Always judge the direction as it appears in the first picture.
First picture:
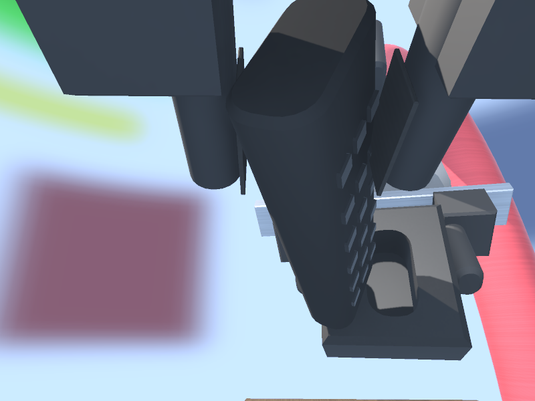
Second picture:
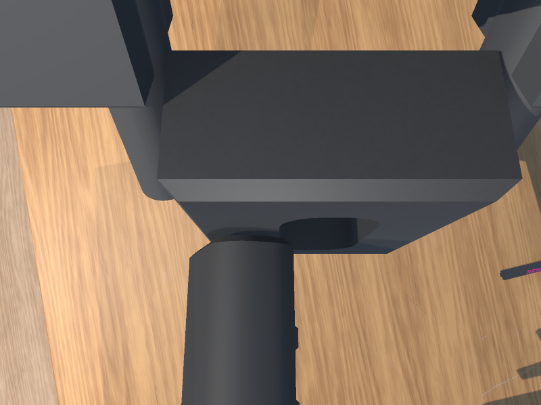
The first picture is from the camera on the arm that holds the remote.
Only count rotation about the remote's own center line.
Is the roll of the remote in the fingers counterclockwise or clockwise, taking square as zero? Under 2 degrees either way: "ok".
clockwise
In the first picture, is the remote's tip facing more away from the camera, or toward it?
away
